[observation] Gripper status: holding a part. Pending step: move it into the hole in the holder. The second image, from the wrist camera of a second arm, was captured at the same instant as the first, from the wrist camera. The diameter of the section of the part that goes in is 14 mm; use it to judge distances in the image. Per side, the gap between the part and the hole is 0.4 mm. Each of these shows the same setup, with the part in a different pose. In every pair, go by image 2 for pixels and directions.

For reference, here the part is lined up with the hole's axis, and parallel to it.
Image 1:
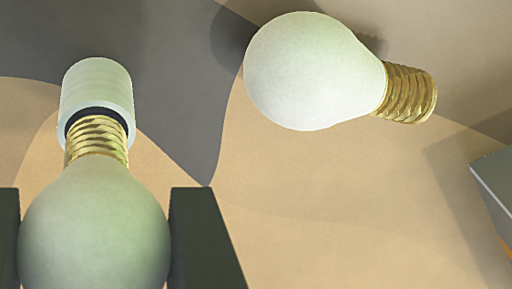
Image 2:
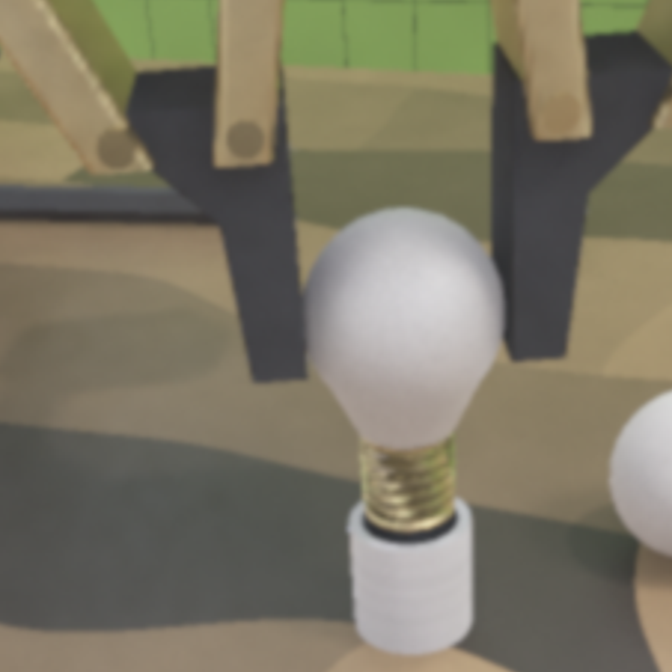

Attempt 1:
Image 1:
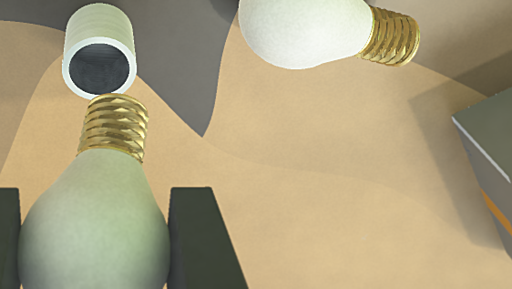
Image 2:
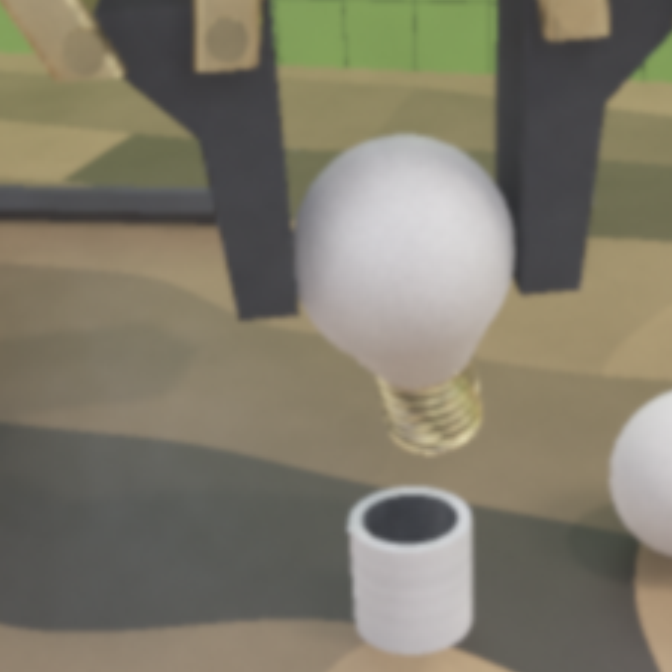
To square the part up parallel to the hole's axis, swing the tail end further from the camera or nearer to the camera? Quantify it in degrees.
20 deg further
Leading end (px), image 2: (434, 420)

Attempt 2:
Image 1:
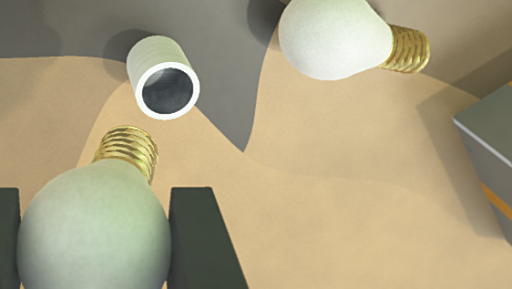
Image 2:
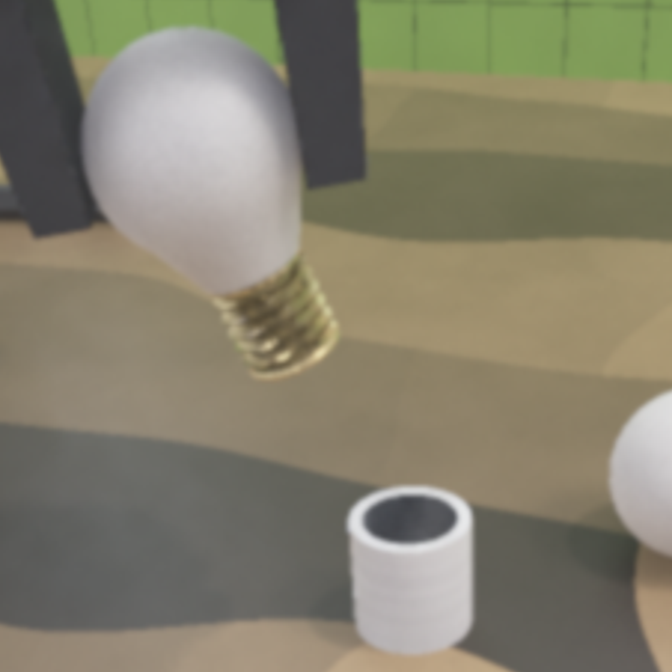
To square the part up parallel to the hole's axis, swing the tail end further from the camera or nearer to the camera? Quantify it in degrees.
0 deg
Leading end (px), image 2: (295, 354)

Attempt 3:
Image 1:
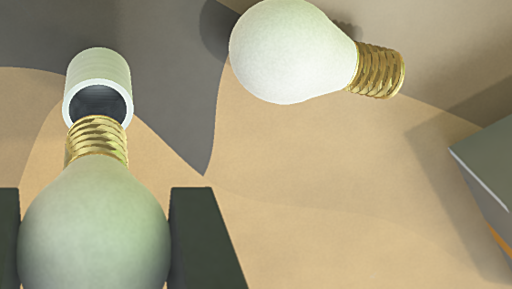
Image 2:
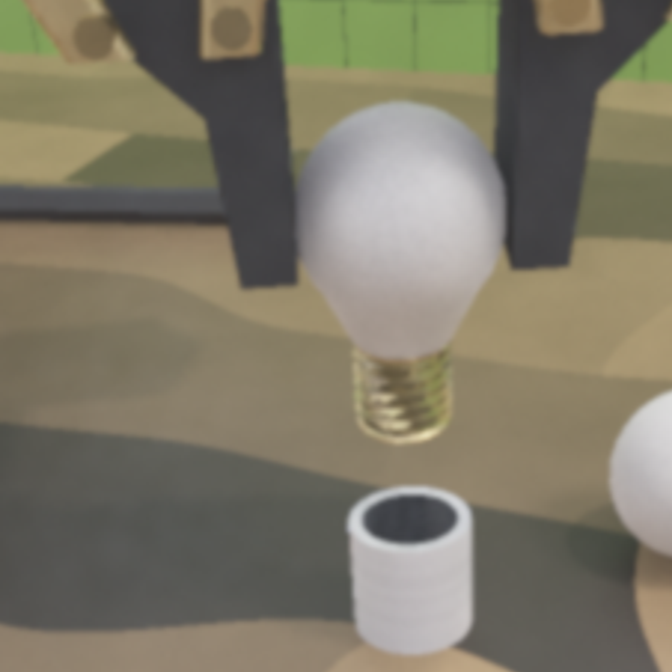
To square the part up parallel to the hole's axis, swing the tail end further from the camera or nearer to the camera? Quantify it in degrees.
5 deg further
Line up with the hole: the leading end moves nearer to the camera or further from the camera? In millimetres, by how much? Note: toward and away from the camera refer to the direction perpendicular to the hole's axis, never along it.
2.1 mm nearer
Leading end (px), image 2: (404, 419)

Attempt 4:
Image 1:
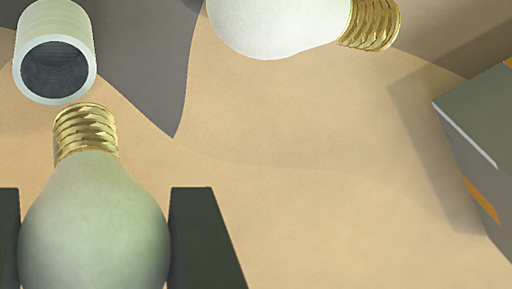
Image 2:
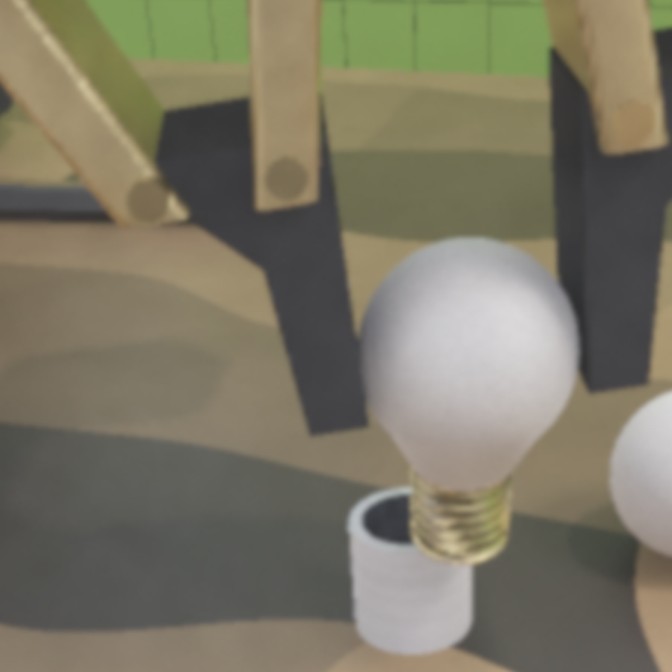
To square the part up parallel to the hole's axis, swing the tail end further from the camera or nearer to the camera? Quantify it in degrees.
10 deg further
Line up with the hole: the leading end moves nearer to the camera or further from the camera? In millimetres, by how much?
10.7 mm further
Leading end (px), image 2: (459, 534)
